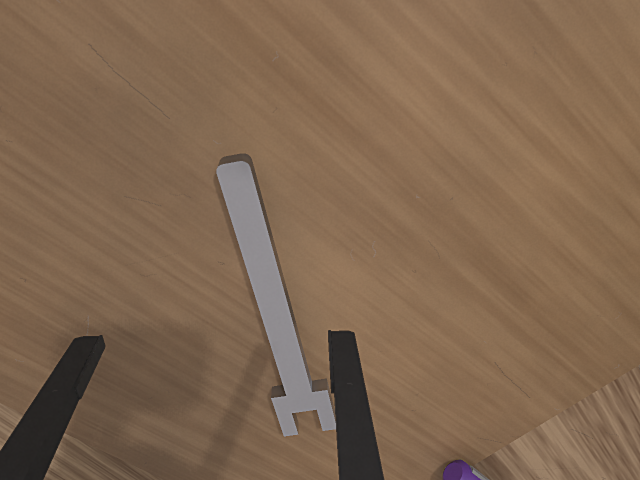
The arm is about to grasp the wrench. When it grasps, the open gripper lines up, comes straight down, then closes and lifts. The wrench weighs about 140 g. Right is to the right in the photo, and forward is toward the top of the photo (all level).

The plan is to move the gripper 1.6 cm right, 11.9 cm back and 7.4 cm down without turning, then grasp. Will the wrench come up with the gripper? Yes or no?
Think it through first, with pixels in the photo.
Open fingertips: (229, 412) and (350, 409)
Their height above the table: 0.3 cm
Way in: clear.
The fingers overlap it by 0.4 cm from their tips.
Width at the pads: 2.8 cm
Once gripped, the pads press on it about 5° from head-on.
Weight: about 140 g
Center of mass: (281, 327), 5.8 cm horizontally from the middle of where it's gripped
The pads can hold that.
Answer: Yes

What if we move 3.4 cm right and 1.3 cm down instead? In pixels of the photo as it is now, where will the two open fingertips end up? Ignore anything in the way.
(230, 308) and (436, 304)

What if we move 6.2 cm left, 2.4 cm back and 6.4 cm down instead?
(16, 279) and (172, 276)

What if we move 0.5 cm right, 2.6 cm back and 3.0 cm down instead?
(160, 336) and (337, 333)

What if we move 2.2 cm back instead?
(120, 394) and (327, 389)
